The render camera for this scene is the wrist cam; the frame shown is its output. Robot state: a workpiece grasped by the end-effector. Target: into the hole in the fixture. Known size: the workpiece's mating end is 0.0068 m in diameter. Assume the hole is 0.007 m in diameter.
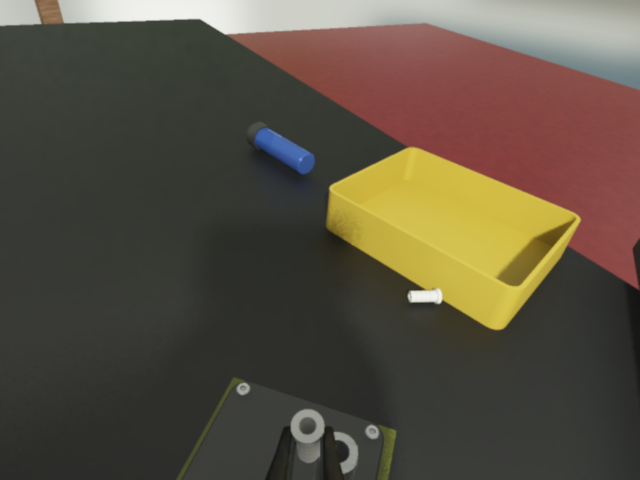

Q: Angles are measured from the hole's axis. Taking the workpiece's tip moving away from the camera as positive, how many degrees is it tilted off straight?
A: 7°
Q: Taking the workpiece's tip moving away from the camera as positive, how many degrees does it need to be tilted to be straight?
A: -7°
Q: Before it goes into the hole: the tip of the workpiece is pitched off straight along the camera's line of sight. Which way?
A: Away from the lens
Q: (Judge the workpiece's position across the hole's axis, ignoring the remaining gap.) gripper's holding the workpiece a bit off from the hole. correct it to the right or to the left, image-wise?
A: to the right
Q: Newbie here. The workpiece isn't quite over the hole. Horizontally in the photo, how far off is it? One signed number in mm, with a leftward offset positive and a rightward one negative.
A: +8.8 mm
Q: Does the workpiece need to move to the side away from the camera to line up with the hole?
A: Yes
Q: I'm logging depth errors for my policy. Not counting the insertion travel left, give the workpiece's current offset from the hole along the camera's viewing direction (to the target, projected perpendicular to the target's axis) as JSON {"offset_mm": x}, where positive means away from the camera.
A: {"offset_mm": -1.9}
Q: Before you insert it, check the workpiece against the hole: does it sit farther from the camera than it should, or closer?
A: Closer
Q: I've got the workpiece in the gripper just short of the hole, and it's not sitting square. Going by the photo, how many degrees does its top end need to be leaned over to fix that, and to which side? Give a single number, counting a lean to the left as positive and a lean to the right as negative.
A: -3°
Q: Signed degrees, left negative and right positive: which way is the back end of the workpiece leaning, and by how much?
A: -3°
